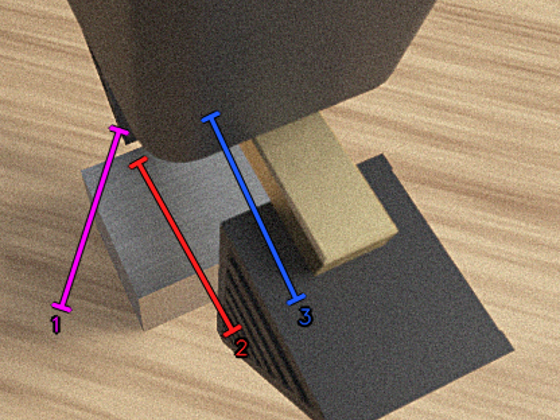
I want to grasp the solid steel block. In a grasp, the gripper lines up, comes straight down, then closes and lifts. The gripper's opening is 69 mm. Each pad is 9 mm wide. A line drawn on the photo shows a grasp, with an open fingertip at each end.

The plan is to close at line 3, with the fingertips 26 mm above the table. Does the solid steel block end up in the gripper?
Yes
